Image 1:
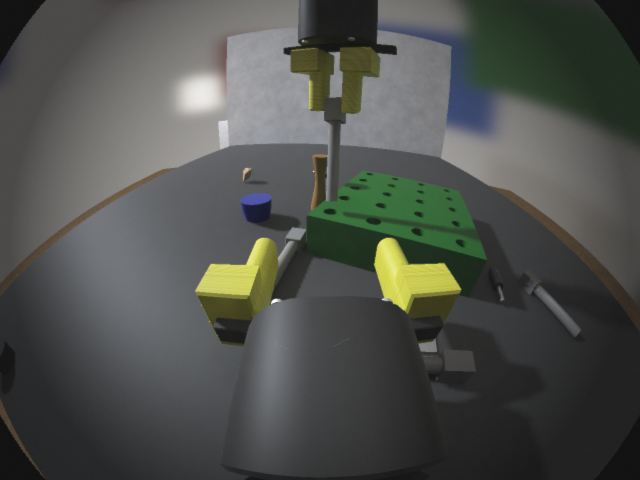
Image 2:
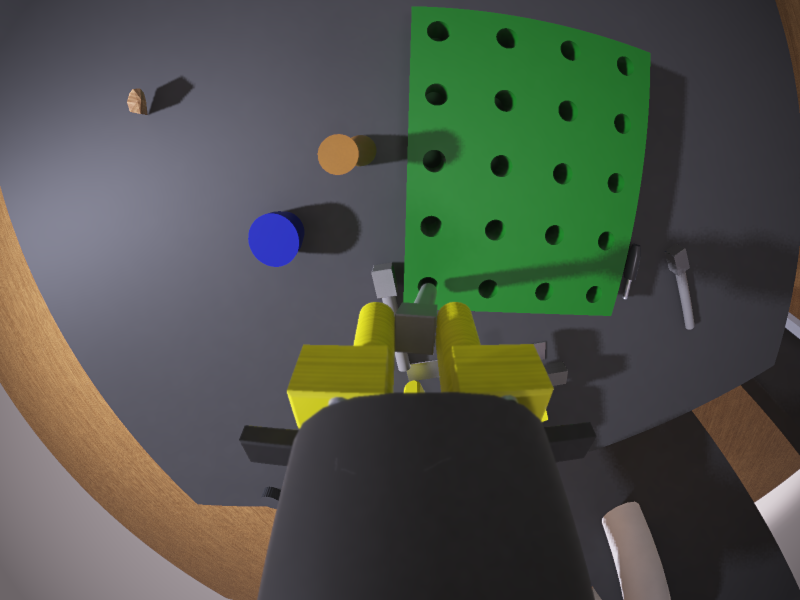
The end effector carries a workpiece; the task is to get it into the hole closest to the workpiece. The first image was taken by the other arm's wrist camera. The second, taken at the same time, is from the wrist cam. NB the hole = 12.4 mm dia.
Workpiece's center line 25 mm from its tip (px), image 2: (425, 300)
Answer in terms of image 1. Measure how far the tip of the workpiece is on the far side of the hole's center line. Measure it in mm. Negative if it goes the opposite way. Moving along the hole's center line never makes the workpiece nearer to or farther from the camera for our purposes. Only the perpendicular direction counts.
1
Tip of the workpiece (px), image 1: (331, 200)
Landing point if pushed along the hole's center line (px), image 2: (428, 285)
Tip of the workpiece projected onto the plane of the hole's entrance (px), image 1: (331, 211)
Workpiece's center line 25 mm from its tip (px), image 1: (333, 170)
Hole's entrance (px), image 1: (330, 211)
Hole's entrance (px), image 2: (428, 286)
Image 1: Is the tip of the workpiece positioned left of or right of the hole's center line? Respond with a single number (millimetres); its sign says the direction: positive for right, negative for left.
0
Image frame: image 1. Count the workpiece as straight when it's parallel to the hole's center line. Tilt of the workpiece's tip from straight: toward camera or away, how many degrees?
Toward, 15°
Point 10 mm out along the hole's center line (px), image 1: (331, 200)
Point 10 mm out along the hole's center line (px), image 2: (428, 293)
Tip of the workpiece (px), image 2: (428, 291)
